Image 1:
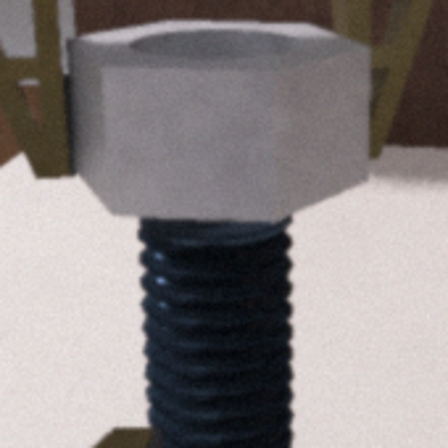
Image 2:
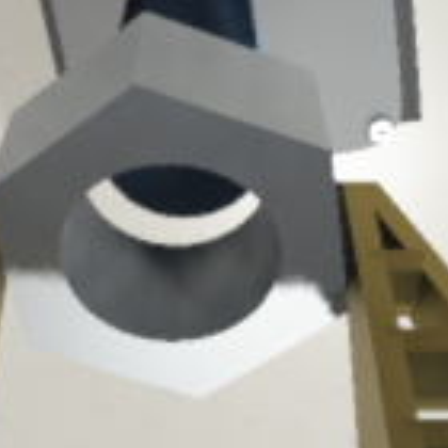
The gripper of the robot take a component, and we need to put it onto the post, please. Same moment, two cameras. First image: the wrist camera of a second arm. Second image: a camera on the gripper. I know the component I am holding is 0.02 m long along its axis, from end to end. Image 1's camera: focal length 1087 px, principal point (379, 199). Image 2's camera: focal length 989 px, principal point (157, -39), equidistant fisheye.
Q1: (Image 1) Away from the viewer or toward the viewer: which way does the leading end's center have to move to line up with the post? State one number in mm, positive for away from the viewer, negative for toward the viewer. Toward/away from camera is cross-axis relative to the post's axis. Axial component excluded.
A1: 1

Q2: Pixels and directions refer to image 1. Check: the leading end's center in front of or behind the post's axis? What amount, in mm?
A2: In front, 1 mm

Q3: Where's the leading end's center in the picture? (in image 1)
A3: (220, 178)

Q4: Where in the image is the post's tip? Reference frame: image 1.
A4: (215, 211)

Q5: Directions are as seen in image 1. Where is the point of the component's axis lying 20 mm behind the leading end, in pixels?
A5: (217, 45)

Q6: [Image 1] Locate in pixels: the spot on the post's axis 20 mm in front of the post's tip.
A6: (211, 82)

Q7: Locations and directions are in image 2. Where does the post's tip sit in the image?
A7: (183, 150)

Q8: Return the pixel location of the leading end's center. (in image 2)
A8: (175, 166)

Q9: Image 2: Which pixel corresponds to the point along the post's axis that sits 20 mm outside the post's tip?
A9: (179, 234)

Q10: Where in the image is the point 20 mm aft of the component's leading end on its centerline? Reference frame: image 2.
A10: (170, 256)

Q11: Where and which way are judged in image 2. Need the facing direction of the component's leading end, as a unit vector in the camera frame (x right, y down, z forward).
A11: [0.04, -0.32, 0.95]

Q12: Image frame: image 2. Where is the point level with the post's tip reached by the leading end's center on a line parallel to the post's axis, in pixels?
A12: (176, 146)

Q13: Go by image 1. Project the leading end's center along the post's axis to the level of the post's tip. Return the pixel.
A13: (221, 212)
